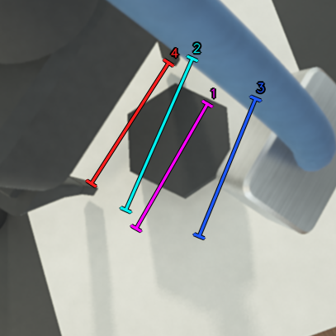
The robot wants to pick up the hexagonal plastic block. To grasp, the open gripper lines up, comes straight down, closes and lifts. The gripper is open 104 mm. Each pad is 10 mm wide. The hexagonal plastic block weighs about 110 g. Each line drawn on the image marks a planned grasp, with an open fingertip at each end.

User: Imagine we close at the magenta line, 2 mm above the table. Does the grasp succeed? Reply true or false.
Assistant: true
